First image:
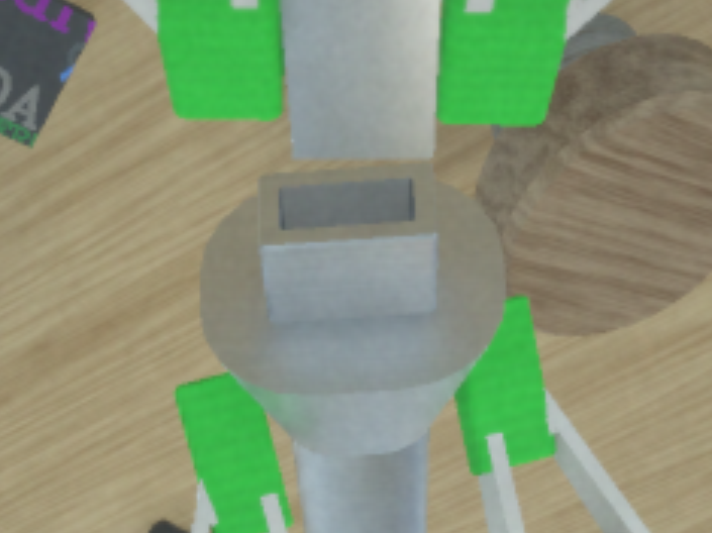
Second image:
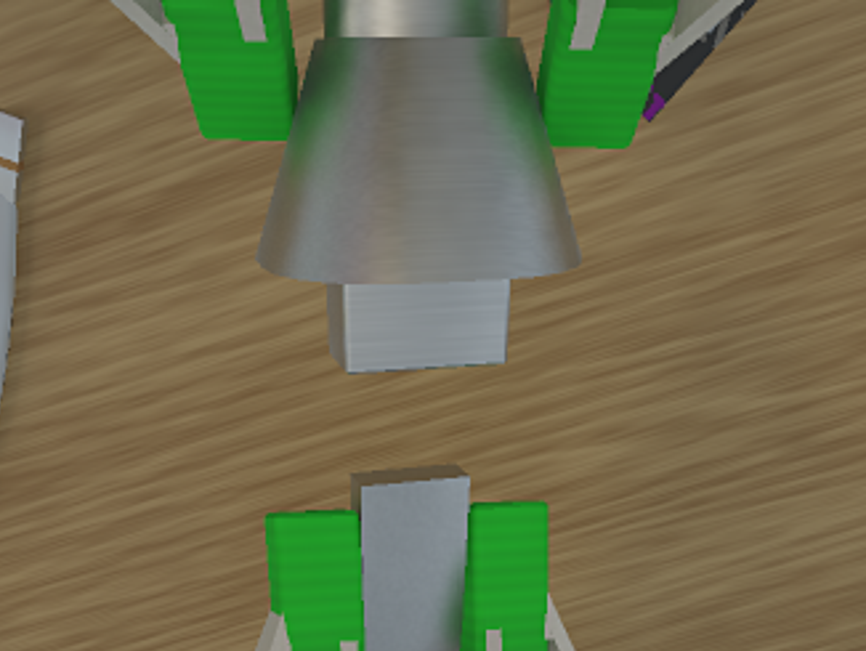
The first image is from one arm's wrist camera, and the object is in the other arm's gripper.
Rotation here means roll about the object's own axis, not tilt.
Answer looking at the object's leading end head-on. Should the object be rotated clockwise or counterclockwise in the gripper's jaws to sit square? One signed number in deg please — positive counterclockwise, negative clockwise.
15
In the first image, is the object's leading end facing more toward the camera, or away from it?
toward
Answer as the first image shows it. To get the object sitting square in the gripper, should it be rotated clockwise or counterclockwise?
counterclockwise
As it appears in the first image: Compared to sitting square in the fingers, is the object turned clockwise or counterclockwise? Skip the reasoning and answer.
clockwise
